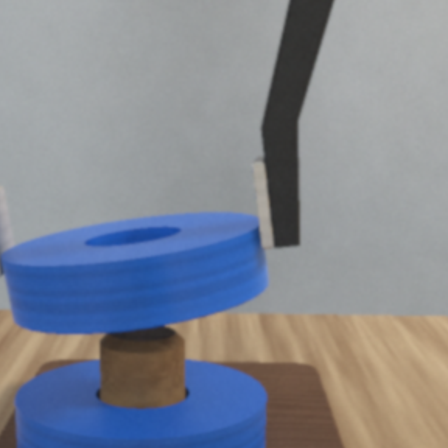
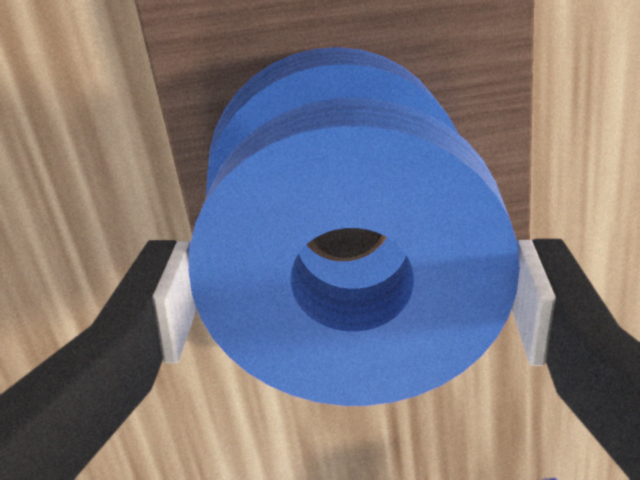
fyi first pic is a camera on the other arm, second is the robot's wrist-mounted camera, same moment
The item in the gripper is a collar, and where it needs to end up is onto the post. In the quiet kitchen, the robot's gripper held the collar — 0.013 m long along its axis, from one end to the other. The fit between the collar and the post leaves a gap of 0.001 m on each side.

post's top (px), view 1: [142, 332]
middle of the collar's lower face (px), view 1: [142, 297]
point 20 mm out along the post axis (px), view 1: [141, 237]
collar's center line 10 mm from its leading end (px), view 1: [135, 250]
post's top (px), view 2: [347, 225]
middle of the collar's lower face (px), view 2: [352, 241]
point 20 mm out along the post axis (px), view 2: [363, 282]
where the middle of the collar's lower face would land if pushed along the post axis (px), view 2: [347, 222]
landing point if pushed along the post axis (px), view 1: [142, 331]
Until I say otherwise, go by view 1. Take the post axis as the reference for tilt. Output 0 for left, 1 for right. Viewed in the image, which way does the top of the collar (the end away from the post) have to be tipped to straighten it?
1
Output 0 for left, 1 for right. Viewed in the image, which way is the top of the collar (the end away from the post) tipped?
0
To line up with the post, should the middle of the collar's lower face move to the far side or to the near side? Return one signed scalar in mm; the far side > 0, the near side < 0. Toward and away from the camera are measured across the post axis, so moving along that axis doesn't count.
-0.6
